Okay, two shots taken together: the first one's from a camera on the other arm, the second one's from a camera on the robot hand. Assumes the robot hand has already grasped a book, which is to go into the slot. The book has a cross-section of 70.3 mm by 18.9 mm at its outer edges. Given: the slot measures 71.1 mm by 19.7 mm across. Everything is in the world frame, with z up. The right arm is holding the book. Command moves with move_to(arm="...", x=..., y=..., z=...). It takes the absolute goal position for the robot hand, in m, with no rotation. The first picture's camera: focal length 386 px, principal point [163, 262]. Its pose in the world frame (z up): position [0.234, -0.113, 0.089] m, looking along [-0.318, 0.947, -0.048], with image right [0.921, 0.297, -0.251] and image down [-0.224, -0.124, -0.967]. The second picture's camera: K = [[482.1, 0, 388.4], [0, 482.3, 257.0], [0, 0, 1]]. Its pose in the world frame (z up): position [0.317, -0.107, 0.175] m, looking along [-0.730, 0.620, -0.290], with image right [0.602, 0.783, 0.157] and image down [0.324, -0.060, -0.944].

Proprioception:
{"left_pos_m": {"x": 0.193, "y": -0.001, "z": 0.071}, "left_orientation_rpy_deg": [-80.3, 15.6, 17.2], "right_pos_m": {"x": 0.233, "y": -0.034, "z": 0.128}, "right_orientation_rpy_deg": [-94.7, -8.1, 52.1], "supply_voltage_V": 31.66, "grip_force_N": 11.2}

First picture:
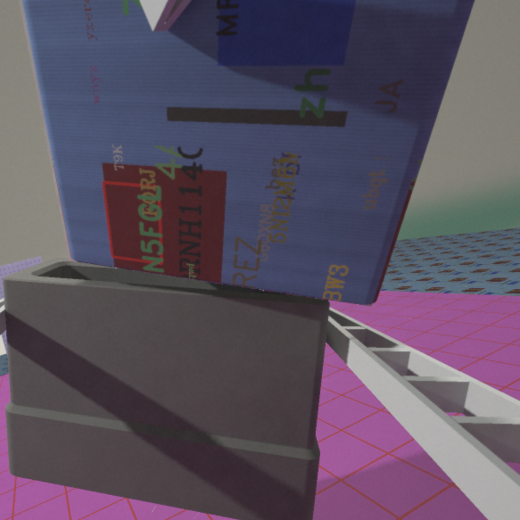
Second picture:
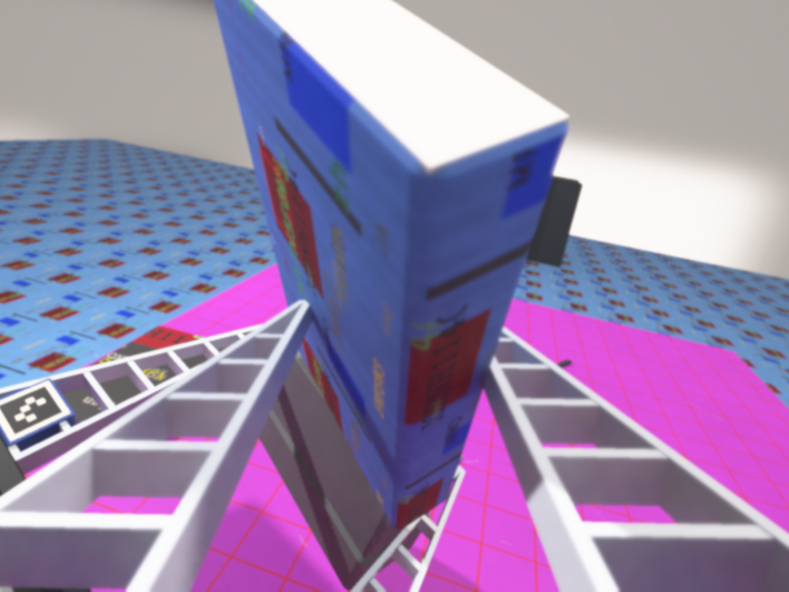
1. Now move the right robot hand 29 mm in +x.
move_to(arm="right", x=0.262, y=-0.034, z=0.128)

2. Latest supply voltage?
31.66 V

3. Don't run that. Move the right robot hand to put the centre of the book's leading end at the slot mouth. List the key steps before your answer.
Now at {"x": 0.233, "y": -0.034, "z": 0.128}
Move by {"x": -0.016, "y": 0.009, "z": -0.001}
x: 0.233 - 0.016 = 0.217
y: -0.034 + 0.009 = -0.025
z: 0.128 - 0.001 = 0.127
So: move_to(arm="right", x=0.217, y=-0.025, z=0.127)
